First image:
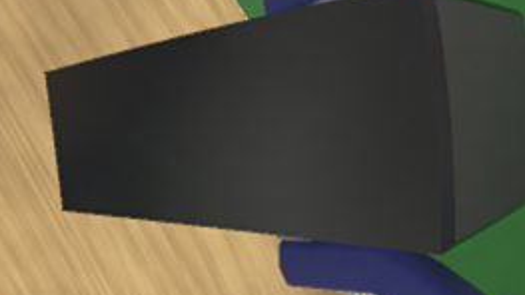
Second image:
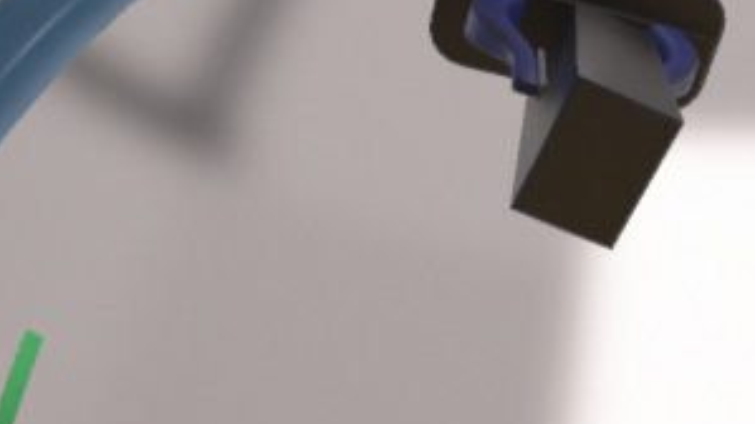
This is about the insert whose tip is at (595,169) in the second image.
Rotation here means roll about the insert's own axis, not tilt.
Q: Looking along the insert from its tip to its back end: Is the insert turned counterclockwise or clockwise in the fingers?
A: Clockwise
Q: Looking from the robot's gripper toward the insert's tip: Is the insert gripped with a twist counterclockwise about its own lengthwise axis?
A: Yes
